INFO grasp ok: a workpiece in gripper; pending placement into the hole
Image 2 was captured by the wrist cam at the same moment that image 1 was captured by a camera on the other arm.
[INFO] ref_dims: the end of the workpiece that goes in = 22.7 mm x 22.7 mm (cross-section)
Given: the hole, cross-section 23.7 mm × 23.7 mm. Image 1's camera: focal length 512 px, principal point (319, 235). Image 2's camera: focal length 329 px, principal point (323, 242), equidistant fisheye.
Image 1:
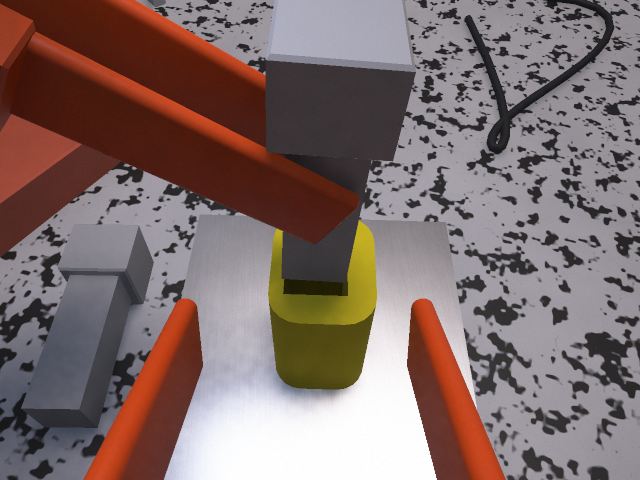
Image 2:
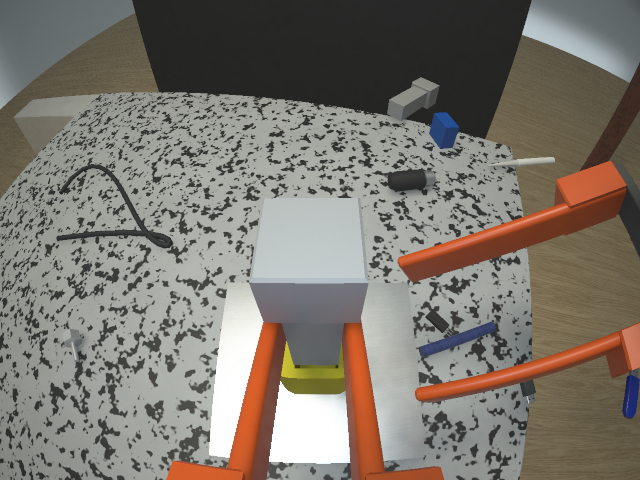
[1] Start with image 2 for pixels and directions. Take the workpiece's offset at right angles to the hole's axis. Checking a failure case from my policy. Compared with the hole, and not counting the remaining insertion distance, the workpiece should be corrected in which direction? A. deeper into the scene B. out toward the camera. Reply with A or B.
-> A
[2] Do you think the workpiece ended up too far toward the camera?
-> Yes
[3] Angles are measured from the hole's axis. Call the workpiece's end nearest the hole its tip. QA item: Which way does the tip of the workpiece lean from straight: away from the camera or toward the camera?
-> The tip leans 3° toward the camera.
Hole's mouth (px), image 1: (316, 268)
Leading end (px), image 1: (314, 254)
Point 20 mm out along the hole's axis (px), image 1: (317, 235)
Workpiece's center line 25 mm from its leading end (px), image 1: (319, 209)
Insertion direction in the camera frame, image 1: [-0.02, 0.62, 0.79]
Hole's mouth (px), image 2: (316, 347)
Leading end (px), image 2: (316, 344)
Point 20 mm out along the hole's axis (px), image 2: (315, 336)
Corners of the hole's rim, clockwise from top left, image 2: (295, 327), (337, 327), (338, 368), (294, 368)
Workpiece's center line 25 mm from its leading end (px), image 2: (314, 325)
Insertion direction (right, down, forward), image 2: [0.00, 0.57, 0.82]
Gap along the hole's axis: 8.7 mm
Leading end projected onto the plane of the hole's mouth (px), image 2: (316, 349)
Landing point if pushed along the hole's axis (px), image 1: (314, 268)
